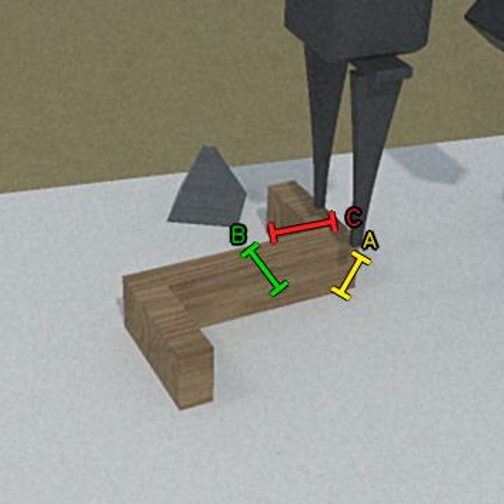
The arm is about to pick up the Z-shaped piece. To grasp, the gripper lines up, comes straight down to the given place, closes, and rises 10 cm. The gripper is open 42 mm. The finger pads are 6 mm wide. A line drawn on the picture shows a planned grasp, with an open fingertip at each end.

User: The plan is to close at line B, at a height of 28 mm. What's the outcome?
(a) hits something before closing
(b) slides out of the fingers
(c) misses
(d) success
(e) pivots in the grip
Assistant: d
